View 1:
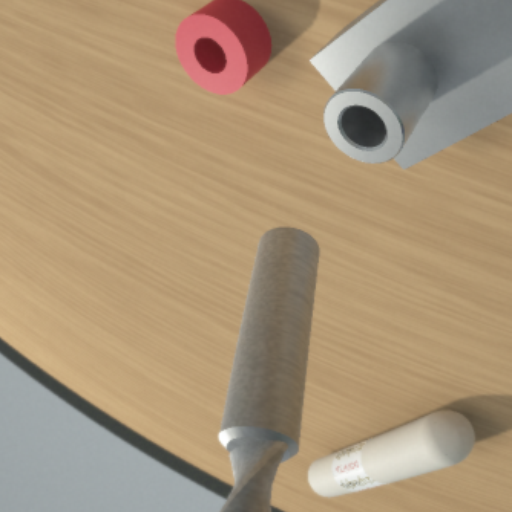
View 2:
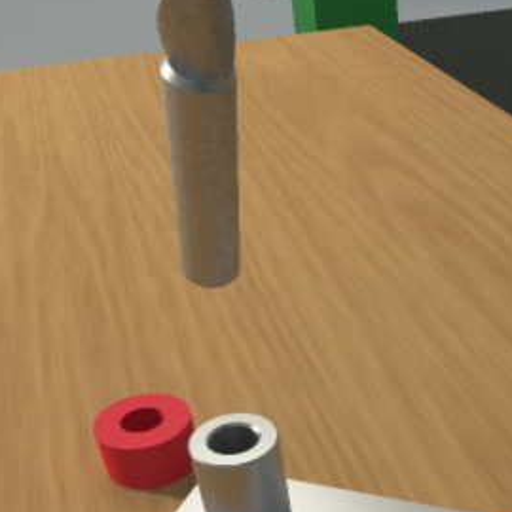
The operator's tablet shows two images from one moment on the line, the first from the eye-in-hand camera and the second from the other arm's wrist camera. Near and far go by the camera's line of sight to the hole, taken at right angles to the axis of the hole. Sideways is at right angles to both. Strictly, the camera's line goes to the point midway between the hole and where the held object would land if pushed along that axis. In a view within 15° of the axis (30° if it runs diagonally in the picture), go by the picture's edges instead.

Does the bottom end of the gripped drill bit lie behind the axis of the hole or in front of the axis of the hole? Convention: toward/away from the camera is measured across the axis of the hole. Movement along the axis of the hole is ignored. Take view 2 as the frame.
In front
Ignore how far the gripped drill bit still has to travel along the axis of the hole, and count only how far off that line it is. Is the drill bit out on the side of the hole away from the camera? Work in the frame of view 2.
No
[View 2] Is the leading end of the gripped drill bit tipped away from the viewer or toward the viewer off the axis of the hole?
Away
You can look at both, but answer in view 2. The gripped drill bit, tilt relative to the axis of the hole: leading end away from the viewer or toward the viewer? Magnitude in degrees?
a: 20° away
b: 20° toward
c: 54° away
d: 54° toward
a
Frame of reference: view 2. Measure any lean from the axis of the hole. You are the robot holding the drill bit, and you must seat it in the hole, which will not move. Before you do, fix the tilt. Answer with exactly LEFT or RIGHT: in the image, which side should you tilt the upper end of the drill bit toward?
LEFT
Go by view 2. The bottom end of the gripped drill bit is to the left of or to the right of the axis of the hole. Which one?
Right
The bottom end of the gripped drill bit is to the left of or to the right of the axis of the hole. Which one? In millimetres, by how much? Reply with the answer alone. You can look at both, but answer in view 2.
Right, 1.9 mm
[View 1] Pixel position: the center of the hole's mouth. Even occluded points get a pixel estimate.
[362, 128]
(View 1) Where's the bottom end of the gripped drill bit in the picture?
[289, 244]
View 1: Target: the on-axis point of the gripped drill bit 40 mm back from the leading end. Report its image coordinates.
[251, 502]
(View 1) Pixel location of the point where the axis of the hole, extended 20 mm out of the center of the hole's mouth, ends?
[315, 192]
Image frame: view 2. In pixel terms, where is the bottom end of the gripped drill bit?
[210, 270]
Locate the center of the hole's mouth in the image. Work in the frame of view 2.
[233, 438]
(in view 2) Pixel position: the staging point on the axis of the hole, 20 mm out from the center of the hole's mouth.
[213, 342]
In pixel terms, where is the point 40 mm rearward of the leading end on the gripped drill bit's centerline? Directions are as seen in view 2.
[195, 7]
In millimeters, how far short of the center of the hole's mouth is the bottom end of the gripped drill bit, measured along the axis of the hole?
33.5 mm
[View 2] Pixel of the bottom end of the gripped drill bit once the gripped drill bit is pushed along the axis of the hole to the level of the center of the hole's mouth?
[244, 442]
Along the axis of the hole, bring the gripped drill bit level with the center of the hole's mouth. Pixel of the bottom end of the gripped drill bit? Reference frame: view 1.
[374, 125]
